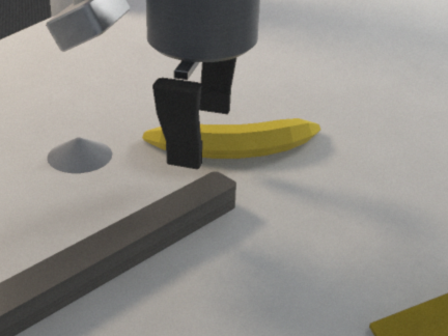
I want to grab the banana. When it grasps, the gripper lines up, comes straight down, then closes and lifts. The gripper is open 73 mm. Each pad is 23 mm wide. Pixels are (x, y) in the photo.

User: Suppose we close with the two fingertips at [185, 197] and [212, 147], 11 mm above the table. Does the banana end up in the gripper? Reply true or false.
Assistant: false
